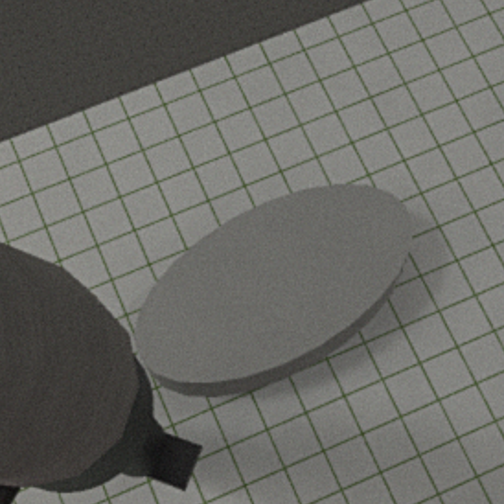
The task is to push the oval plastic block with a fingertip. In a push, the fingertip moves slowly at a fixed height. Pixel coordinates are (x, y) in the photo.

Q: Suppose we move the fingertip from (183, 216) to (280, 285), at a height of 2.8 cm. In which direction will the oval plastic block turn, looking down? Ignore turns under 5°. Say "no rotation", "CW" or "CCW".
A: no rotation

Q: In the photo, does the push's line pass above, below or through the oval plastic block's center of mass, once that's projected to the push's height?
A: Through it

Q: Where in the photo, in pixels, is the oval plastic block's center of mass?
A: (276, 291)

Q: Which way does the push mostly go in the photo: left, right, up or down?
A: right
